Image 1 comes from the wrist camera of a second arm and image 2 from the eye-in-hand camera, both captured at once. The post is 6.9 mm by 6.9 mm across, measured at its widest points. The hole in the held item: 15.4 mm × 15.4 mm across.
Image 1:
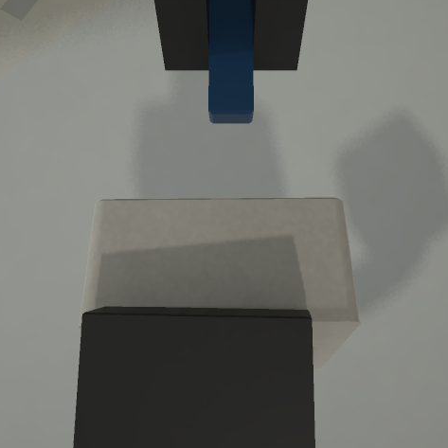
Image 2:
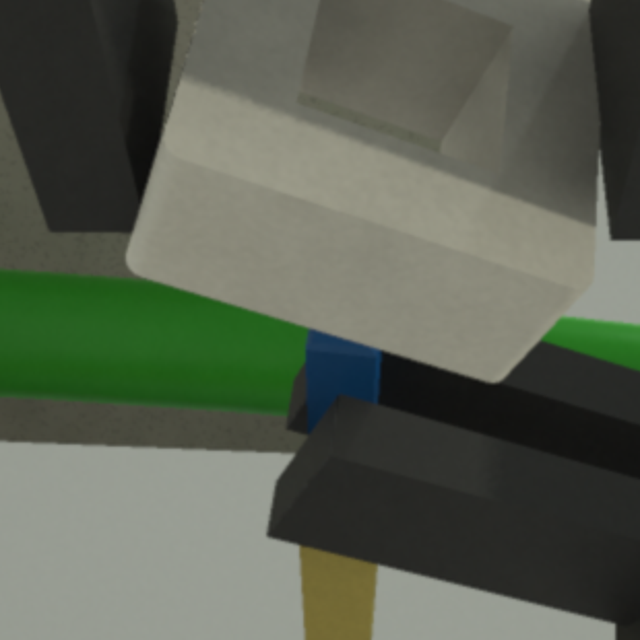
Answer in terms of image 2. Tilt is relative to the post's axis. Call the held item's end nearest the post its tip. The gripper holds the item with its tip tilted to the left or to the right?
The tip is tilted to the left.

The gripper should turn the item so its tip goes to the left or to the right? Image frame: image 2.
So the tip goes to the right.

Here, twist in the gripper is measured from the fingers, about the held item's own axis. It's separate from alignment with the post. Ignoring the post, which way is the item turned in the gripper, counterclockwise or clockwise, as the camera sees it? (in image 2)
It's turned clockwise in the gripper.

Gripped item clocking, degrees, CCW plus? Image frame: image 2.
-7°

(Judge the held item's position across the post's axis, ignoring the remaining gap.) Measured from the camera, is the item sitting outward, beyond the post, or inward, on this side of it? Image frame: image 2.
Outward

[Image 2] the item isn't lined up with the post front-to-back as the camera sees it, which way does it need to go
forward, toward the camera

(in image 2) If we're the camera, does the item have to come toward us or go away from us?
toward us

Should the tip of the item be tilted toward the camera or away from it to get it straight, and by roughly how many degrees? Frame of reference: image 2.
Toward the camera, 3°

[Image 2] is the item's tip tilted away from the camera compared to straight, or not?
yes
